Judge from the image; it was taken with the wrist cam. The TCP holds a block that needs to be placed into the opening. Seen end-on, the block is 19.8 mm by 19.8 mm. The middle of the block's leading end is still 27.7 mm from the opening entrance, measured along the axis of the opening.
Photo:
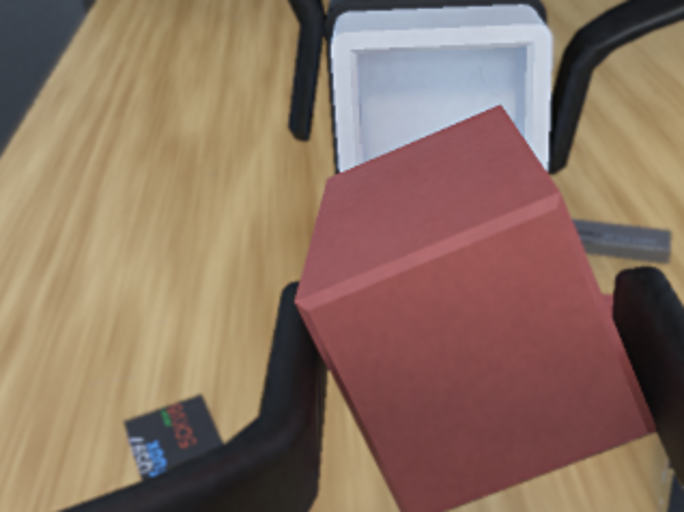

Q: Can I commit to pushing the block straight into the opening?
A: No. Tilt the block's tail end 9° further from the camera, pivoting on its leading end. Twist it 21° clockwise, as seen from its tail end. Move the block 0.13 cm to the right. Then slide it straight in.
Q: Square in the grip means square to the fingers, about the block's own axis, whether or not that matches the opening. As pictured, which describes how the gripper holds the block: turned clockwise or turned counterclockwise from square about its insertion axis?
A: It's held turned counterclockwise from square.
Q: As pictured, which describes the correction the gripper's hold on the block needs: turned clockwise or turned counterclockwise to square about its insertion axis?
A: It needs to be turned clockwise.
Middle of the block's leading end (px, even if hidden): x=449, y=221
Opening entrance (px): x=443, y=132
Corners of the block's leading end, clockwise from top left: x=336, y=179, x=496, y=111, x=559, y=263, x=405, y=325
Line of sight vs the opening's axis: 21°
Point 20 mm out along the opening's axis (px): x=455, y=193
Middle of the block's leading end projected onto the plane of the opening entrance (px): x=433, y=131
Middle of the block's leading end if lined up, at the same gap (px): x=461, y=223
